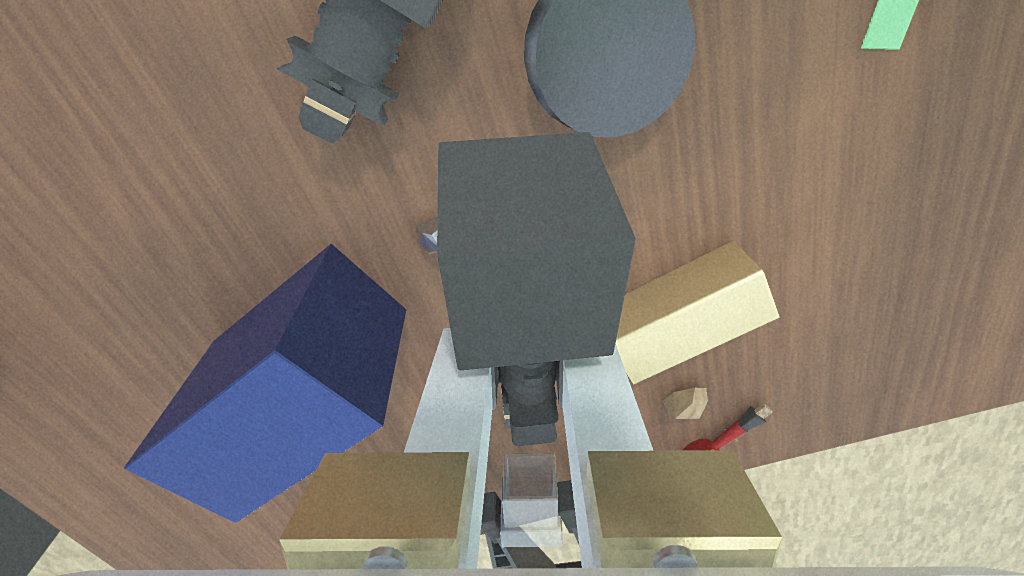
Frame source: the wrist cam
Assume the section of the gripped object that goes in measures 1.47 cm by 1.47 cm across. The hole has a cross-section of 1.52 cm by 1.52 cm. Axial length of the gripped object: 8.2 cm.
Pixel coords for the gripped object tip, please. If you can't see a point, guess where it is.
[527, 411]
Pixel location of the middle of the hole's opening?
[529, 475]
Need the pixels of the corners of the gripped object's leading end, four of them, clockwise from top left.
[508, 398], [541, 394], [546, 424], [512, 428]
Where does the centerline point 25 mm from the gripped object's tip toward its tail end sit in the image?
[526, 363]
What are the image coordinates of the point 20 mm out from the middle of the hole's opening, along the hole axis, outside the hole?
[528, 436]
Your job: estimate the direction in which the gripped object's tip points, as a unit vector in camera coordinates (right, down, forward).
[0.02, 0.70, 0.71]
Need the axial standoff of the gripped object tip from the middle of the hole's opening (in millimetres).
28
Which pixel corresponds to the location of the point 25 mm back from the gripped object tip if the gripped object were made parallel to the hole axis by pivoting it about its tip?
[524, 350]
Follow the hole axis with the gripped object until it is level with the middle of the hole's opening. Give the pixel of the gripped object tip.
[529, 466]
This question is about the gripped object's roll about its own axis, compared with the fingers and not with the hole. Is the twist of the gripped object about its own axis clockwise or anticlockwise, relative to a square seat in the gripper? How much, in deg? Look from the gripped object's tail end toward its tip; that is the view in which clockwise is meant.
6.3 deg anticlockwise
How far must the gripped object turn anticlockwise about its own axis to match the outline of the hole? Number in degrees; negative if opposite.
-6.3
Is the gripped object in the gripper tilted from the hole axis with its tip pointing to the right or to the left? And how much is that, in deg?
0.9 deg left
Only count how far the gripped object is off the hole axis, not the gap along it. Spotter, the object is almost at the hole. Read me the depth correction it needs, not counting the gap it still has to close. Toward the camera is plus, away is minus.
+3 mm
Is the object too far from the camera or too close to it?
Too far from the camera, by 3 mm.
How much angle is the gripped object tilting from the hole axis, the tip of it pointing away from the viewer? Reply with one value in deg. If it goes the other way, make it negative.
10.8
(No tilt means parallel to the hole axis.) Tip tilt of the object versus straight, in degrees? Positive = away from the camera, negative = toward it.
+10.8°
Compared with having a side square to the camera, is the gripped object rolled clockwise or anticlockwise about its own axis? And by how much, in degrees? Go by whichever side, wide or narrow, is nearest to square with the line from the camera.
6.4 deg anticlockwise
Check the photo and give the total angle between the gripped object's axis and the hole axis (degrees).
10.9
